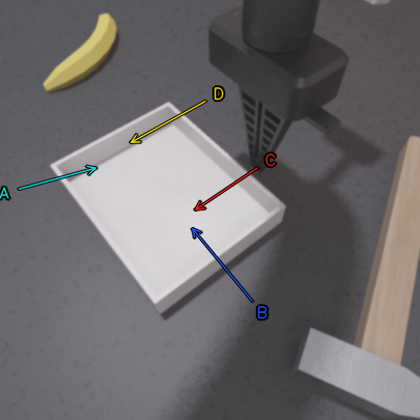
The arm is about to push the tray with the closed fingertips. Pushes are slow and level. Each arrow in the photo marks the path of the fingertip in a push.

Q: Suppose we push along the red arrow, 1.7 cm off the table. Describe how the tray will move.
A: It slides, and turns clockwise by about 20° (seen from above).
